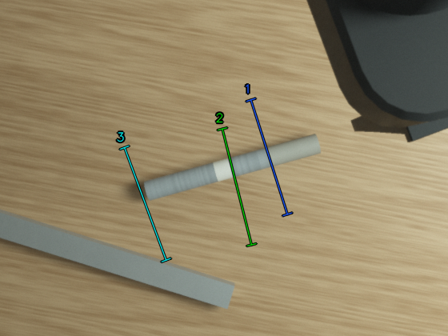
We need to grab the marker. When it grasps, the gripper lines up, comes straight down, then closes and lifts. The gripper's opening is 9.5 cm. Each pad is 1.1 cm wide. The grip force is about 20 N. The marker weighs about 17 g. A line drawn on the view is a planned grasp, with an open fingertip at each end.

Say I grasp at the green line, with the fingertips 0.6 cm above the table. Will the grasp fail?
No.
